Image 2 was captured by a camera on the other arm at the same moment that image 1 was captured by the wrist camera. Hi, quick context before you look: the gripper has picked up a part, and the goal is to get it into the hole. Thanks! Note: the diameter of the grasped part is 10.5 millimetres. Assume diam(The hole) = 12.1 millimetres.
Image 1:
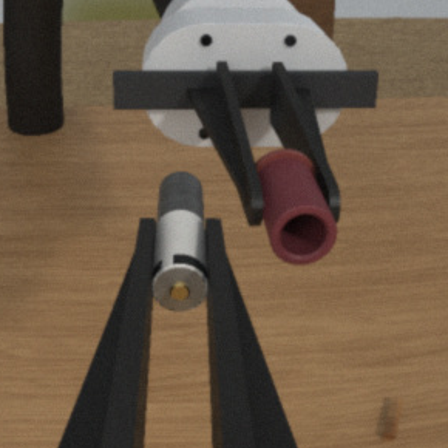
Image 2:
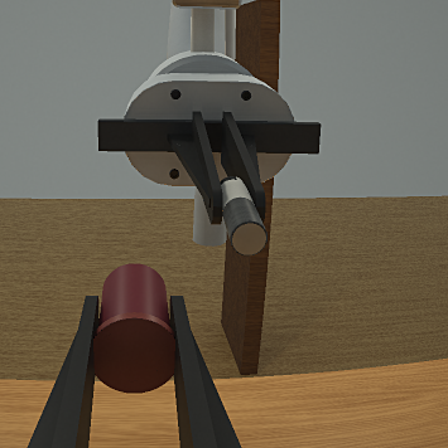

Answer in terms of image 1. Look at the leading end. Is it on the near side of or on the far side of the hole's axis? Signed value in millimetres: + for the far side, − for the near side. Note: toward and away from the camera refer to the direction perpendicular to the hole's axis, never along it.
-22.1
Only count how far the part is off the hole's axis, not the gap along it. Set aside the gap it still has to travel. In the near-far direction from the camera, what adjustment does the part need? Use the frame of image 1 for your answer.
Move it farther from the camera.
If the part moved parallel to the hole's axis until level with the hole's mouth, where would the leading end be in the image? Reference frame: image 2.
(250, 242)
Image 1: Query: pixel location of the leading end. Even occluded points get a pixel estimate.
(180, 190)
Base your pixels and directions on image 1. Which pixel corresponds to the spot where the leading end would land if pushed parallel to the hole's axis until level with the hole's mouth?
(180, 187)
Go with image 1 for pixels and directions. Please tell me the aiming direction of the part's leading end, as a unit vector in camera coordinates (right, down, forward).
[0.01, -0.27, 0.96]
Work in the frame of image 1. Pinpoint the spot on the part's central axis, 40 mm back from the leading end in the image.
(179, 278)
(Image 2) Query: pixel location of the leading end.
(249, 239)
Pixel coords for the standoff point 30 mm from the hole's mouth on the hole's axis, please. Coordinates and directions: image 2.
(134, 250)
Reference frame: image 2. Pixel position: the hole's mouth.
(134, 291)
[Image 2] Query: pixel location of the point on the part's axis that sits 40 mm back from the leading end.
(232, 194)
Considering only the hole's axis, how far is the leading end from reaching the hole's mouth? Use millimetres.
2.1 mm
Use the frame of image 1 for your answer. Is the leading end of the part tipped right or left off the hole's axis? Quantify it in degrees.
Right, 2°
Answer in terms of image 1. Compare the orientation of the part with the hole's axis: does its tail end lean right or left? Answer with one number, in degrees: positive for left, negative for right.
2
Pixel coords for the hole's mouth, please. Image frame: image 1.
(304, 236)
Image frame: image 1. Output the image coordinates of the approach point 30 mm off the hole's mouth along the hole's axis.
(329, 303)
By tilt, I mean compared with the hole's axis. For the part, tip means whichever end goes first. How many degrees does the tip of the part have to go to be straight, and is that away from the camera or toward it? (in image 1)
2°, toward the camera
